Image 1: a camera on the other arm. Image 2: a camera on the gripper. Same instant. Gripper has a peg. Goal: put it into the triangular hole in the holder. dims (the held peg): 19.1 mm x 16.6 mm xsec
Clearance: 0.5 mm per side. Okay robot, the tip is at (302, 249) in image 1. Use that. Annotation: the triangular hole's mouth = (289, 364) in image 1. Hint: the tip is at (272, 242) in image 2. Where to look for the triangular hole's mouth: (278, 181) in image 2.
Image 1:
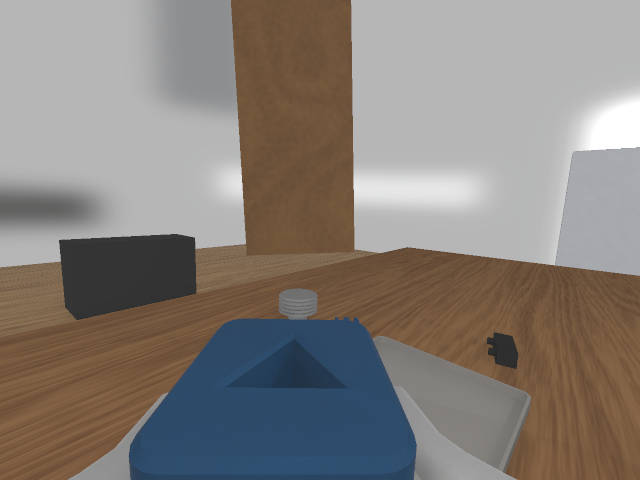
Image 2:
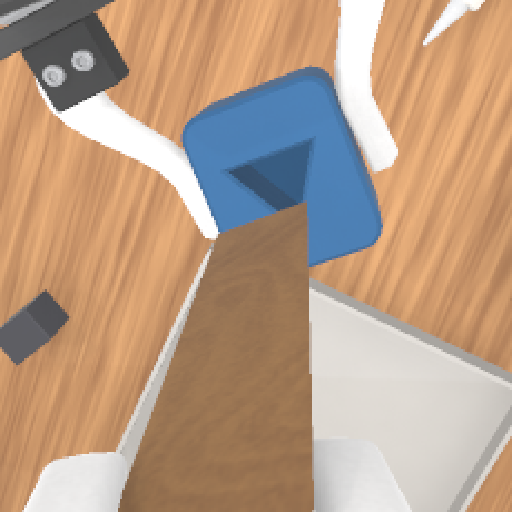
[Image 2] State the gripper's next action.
Swing the peg's back end 3 degrees left, pivoting on its tip. Shift the peg 2.7 mm left and 6.1 mm to the near side. Then push it straight in.

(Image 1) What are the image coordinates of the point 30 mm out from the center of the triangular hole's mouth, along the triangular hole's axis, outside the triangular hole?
(291, 199)

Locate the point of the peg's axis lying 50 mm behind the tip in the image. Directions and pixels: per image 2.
(253, 395)

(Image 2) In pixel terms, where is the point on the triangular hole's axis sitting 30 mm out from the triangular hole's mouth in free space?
(262, 227)

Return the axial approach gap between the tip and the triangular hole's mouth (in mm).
20.5 mm

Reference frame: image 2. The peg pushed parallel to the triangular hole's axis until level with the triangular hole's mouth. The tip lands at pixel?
(282, 209)

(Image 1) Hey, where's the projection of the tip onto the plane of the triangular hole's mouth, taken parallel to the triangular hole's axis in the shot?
(300, 347)
